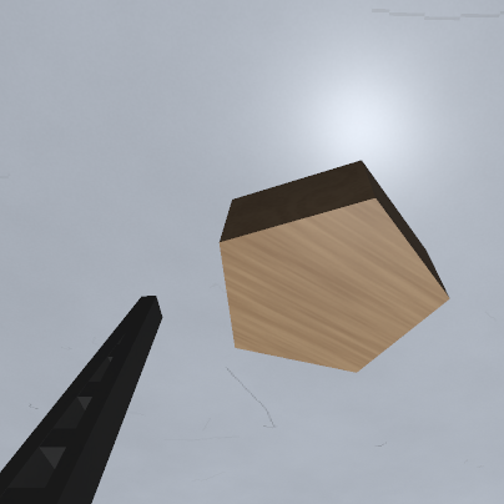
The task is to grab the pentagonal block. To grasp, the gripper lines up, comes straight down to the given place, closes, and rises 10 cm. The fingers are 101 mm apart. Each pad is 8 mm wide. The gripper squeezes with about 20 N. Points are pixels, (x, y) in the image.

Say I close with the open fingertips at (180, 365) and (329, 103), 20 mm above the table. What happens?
It slips out as the fingers close.
